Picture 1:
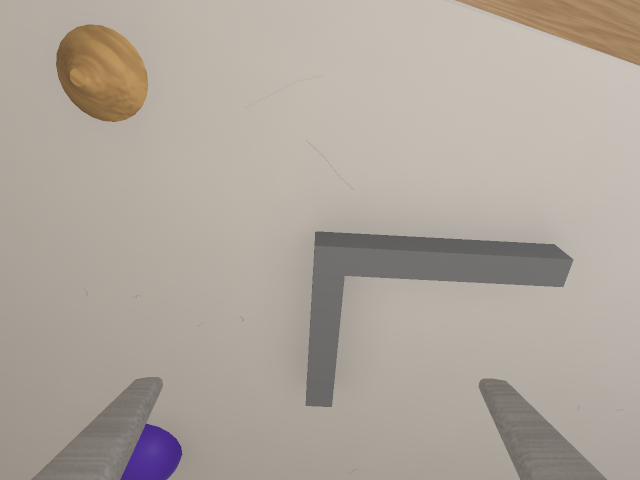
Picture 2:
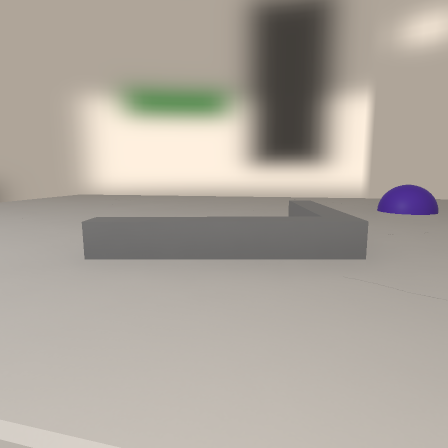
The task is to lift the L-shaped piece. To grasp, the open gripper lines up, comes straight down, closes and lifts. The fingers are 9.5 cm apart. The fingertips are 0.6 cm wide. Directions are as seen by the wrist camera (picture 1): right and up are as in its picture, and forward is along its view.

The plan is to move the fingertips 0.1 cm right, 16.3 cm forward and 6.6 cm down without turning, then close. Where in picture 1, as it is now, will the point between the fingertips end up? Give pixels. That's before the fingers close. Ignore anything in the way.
(322, 391)

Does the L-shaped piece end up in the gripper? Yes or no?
Yes
